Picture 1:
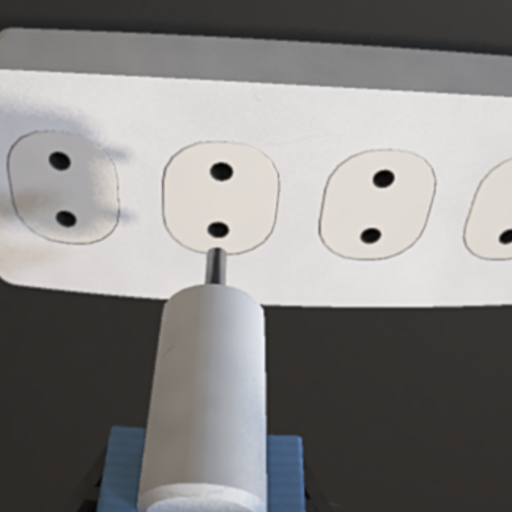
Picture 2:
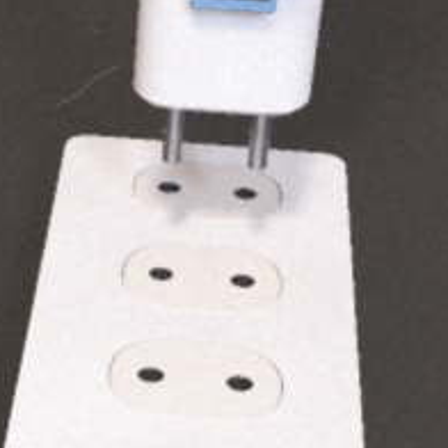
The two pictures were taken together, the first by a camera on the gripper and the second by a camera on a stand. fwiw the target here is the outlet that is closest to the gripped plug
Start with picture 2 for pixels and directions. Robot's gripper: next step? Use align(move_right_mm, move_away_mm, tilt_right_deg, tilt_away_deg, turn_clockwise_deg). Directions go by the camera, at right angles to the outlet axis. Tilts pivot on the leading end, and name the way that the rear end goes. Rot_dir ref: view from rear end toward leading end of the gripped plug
align(0.0, 0.0, 0, 0, 0)
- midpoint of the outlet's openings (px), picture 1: (219,201)
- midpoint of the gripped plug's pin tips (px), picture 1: (215,284)
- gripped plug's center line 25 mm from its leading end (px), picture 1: (209,374)
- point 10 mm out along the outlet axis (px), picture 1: (218,226)
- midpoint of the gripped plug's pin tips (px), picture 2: (213,164)
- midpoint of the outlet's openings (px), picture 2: (201,277)
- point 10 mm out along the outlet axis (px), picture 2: (205,240)
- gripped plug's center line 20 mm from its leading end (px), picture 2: (221,83)
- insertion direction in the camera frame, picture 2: [0.00, 0.82, 0.57]
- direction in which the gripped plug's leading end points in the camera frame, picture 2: [0.01, 0.82, 0.57]
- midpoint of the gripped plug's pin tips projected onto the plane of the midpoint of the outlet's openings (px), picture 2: (201,277)
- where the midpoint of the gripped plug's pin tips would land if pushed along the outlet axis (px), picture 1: (219,201)

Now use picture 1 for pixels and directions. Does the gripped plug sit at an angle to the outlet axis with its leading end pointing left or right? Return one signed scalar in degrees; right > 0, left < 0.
0
